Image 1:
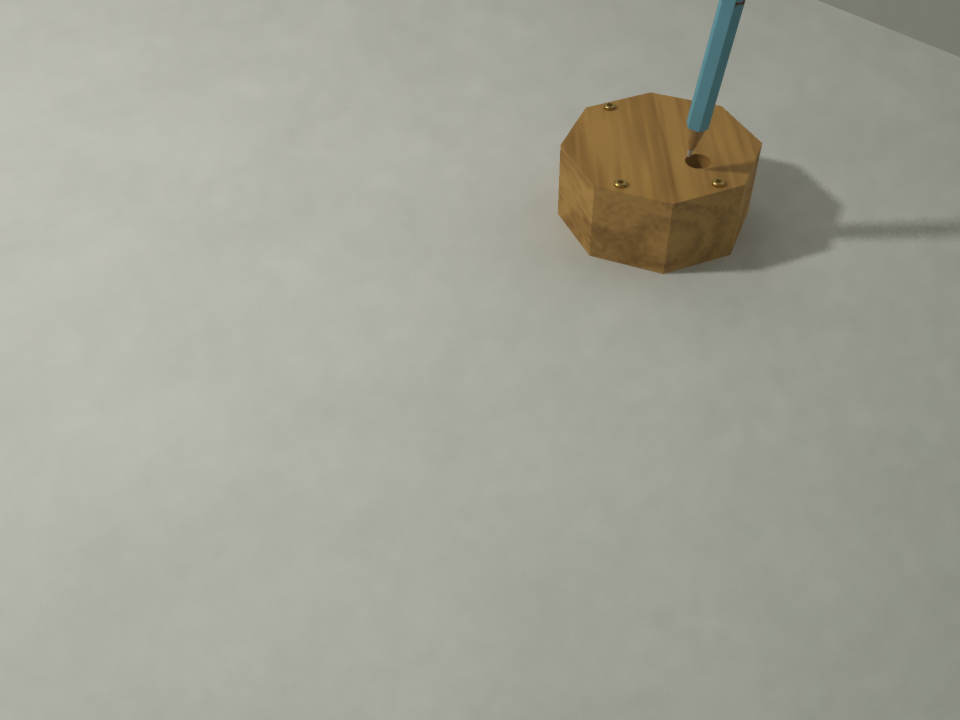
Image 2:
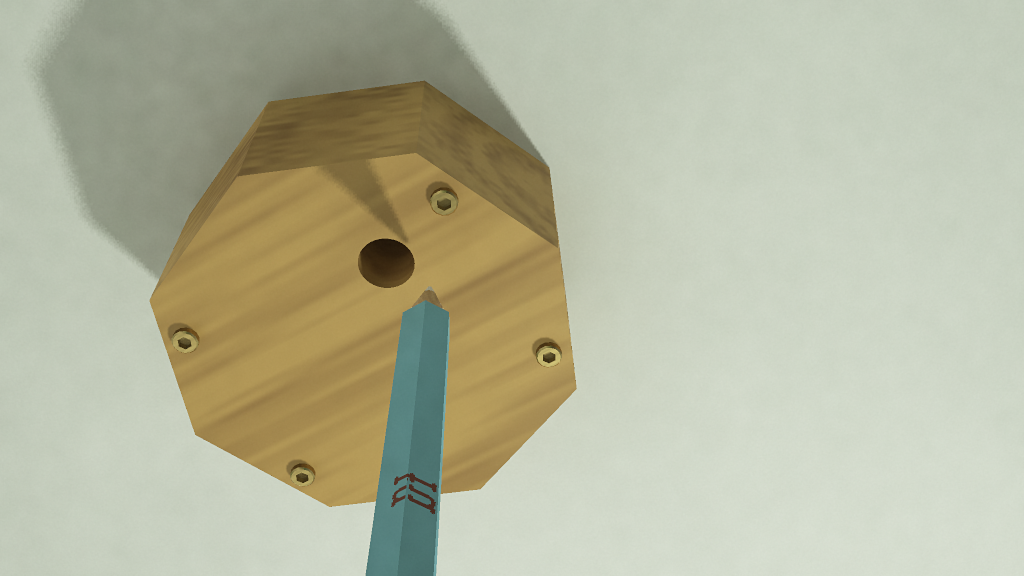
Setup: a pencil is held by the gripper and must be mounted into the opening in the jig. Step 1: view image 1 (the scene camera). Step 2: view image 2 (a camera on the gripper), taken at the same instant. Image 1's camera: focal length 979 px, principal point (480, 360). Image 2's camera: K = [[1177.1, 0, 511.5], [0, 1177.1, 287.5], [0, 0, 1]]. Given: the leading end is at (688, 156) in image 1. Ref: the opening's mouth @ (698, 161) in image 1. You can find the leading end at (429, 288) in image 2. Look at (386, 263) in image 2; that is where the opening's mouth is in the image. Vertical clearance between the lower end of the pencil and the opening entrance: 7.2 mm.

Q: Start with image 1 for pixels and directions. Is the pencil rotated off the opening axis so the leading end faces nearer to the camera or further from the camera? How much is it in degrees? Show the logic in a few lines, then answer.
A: If it were straight, the pencil would be seen about 57° from end-on
It's seen about 55° from end-on
Its rear end leans 57 - 55 = 2° nearer to the camera, so its leading end points further from the camera
Answer: 2 degrees further
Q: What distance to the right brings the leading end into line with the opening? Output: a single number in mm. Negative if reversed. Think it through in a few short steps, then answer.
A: Leading end at (688, 156), opening at (698, 161)
Gap along the axis ≈ 7.2 mm
Pushed straight in, it lands at (686, 170)
Its miss has a component of 10.0 px to the left
Scale that way ≈ 2.32 px/mm
Offset = 10.0 / 2.32 = 4.3 mm
Answer: 4.3
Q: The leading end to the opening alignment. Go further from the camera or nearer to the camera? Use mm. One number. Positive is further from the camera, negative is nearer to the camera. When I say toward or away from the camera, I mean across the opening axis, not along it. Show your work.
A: Image 1: leading end at (688, 156), opening at (698, 161)
Image 2: leading end at (429, 288), opening at (386, 263)
Let g be the gap along the axis, d the offset away from image 1's camera, and s the offset to the right in image 1
s ≈ -4.3 mm
In image 1 it looks 1.6 mm out along the axis: 0.84 g + 0.55 d = 1.6
In image 2 it looks 9.1 mm across the axis (right is positive): -0.88 d - 0.47 s = 9.1
Solving: g = 7.2 mm, d = -8.0 mm
Answer: 8.0
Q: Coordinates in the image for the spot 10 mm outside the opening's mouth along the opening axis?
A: (701, 141)
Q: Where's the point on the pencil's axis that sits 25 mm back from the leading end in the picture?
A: (702, 106)
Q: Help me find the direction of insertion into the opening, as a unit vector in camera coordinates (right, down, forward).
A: [0.02, 0.71, 0.71]
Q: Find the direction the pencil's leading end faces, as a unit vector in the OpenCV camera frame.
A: [-0.07, 0.66, 0.75]
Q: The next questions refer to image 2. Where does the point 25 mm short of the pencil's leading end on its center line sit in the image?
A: (424, 347)
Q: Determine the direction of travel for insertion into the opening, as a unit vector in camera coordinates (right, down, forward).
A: [-0.02, -0.51, 0.86]
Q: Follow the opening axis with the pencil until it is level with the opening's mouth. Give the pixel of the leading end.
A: (431, 270)
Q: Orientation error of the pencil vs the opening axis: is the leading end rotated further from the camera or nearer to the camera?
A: Further
